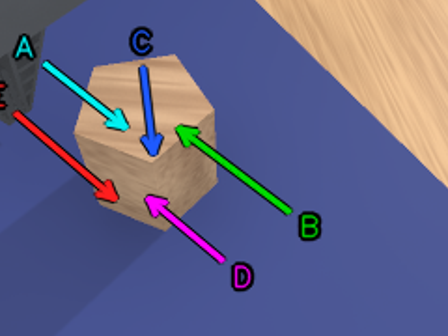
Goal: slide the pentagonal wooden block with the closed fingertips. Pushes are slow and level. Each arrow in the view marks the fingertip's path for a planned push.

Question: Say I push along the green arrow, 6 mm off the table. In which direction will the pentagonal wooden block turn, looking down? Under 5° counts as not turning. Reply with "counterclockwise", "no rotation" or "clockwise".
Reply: counterclockwise
